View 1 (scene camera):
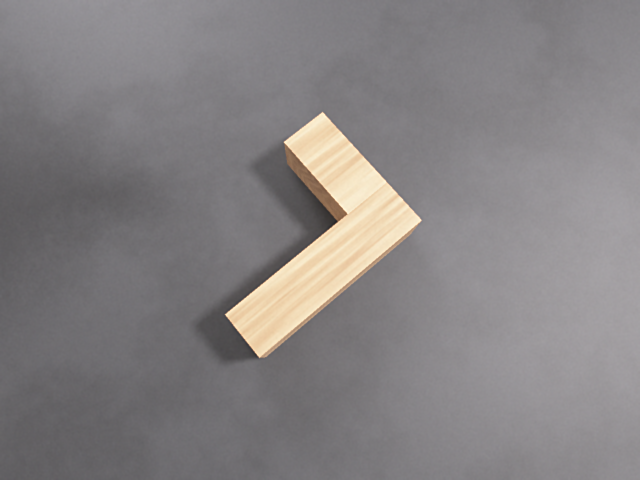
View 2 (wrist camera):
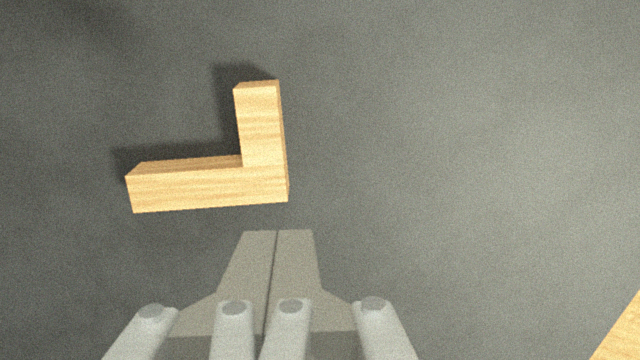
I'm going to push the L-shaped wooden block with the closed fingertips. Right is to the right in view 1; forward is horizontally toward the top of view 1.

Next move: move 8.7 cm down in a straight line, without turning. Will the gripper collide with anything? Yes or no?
No
